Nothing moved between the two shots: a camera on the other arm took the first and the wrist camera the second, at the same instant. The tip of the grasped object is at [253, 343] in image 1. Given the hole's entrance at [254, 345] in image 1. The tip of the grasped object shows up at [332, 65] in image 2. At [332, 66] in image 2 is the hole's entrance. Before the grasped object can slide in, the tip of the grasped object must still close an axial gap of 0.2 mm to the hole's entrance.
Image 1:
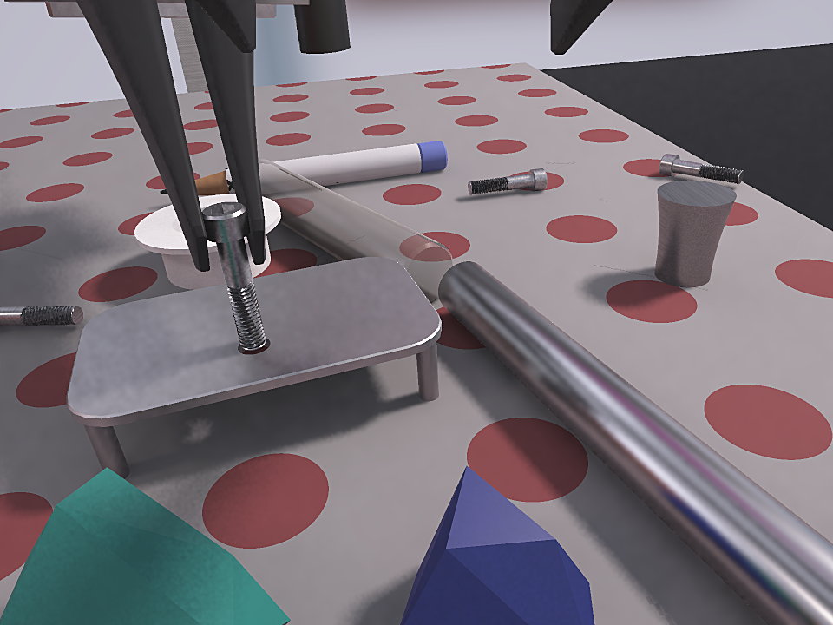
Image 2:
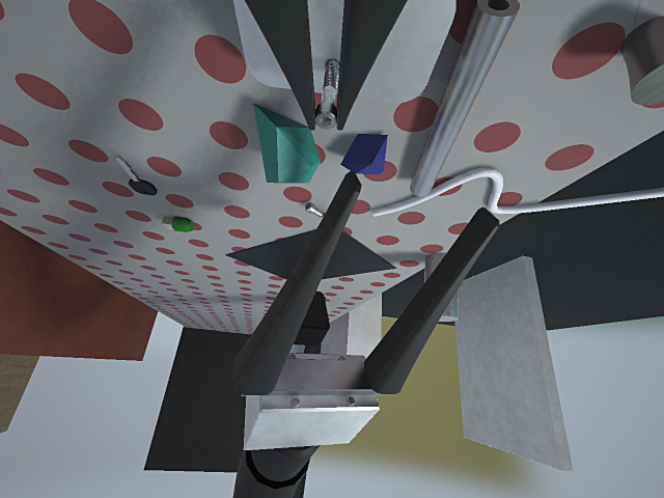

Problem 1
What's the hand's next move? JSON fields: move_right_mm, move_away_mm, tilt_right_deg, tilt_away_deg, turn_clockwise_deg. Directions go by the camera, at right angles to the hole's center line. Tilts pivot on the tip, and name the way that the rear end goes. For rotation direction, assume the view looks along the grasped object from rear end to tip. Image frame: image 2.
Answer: {"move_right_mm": 0.0, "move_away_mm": 0.5, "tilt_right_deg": 0, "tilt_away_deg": 0, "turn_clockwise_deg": 0}
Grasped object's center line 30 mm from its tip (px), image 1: [226, 224]
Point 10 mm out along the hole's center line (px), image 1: [245, 308]
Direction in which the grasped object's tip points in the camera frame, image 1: [0.06, 0.86, 0.51]
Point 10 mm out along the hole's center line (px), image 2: [330, 82]
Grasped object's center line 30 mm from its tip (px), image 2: [326, 115]
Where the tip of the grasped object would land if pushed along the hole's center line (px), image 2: [332, 65]
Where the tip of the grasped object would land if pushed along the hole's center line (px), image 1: [253, 344]
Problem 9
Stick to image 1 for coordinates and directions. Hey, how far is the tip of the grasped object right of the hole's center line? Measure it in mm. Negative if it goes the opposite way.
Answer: 0
